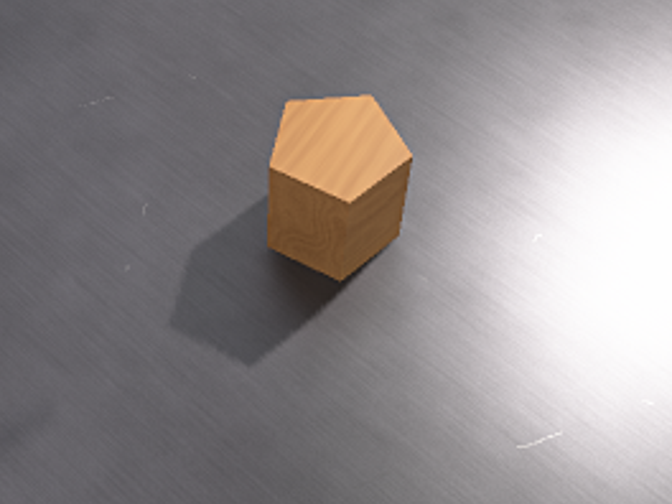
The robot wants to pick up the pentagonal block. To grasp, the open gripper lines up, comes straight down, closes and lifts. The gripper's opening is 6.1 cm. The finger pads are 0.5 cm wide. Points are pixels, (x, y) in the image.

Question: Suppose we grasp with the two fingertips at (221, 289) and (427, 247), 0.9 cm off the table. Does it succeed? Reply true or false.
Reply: false
